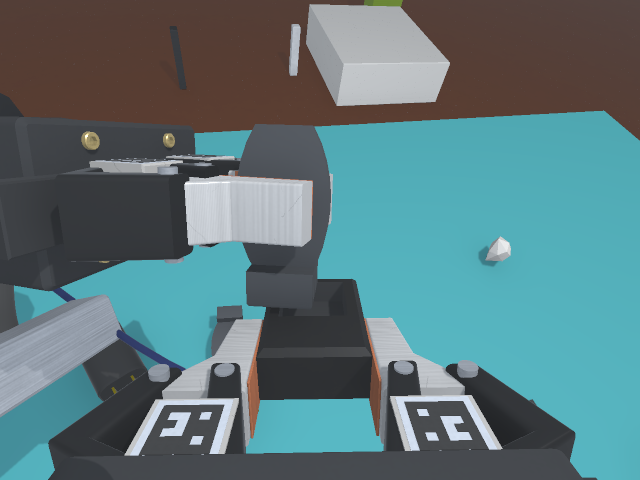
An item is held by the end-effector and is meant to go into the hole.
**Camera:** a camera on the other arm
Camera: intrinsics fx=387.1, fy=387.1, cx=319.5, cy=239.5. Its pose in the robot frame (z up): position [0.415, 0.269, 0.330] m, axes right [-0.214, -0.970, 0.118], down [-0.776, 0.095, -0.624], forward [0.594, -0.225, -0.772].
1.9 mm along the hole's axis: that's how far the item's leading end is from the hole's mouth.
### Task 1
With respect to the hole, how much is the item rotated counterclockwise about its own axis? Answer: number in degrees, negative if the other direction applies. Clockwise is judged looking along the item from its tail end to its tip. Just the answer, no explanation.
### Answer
-5

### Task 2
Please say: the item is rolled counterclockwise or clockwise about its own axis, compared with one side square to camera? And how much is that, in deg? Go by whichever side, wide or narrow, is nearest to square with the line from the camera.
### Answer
Clockwise, 9°

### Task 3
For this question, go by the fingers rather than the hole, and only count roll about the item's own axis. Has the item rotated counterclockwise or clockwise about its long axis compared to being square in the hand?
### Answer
Counterclockwise

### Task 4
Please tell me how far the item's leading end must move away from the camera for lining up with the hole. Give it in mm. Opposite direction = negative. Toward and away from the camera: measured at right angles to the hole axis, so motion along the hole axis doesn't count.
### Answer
+1.1

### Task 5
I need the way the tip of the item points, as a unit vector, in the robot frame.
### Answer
[-0.59, 0.06, -0.81]

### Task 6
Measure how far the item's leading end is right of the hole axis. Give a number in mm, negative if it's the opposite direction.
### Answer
-9.1

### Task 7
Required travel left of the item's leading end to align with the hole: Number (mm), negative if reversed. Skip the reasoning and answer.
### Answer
-9.1

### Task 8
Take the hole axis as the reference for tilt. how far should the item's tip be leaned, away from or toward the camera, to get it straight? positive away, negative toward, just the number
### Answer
+7°

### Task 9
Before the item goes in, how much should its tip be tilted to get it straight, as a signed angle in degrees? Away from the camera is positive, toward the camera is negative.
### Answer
+7°

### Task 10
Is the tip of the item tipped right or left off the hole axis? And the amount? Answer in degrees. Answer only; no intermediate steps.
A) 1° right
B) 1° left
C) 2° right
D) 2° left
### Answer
D

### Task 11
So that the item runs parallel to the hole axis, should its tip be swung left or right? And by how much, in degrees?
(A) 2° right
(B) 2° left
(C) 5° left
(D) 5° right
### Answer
A

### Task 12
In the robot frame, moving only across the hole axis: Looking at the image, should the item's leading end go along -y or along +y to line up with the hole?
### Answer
-y

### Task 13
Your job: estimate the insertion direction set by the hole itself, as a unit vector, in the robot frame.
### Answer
[-0.49, 0.00, -0.87]

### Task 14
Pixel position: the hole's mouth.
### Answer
(313, 297)

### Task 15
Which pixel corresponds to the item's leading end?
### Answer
(284, 295)

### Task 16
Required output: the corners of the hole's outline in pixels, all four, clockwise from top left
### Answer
(283, 282), (342, 281), (347, 315), (278, 316)

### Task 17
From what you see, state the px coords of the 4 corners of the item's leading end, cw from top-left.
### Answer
(262, 283), (315, 286), (310, 309), (248, 305)

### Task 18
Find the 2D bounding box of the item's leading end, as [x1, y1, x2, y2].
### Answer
[248, 283, 315, 309]

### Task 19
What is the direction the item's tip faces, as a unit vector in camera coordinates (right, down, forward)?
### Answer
[-0.03, 0.97, 0.26]

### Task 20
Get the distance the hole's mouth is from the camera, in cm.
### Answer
12.5 cm

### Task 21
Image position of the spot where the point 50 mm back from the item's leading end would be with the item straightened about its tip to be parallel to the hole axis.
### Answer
(277, 131)

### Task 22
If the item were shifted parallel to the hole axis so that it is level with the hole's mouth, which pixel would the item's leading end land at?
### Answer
(284, 300)

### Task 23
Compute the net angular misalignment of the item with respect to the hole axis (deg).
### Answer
8°
